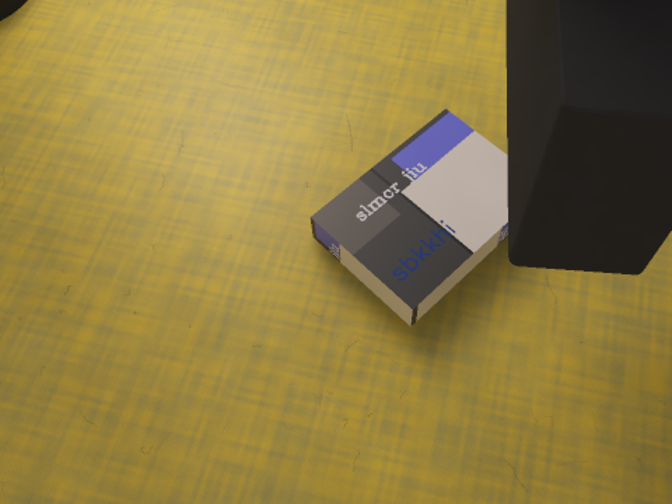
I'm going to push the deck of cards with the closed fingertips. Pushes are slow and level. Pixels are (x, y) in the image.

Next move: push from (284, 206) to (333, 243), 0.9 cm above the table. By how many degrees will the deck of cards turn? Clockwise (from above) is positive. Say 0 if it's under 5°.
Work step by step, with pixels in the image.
In the image, it goes mostly right.
The center of mass is at (429, 211).
The push's line passes below the center of mass.
Pushing right, below the center of mass, turns it counterclockwise.
Answer: -15
